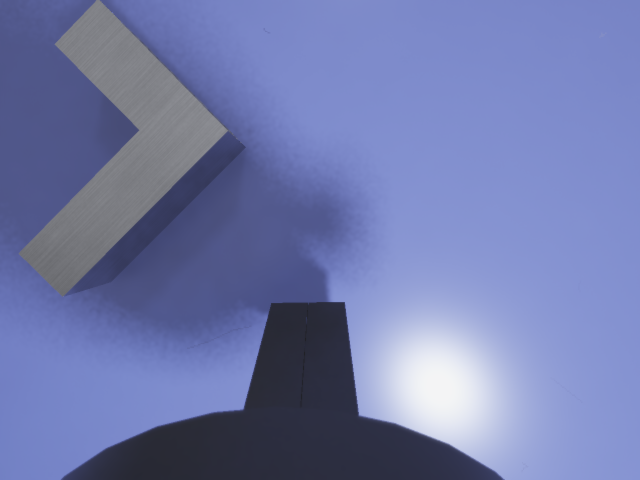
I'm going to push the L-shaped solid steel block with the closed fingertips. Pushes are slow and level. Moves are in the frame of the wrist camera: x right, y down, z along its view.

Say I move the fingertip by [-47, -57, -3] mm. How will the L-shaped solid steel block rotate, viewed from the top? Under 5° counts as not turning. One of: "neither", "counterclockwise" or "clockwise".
counterclockwise

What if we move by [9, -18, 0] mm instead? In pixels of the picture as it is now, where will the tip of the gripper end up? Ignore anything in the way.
[333, 269]
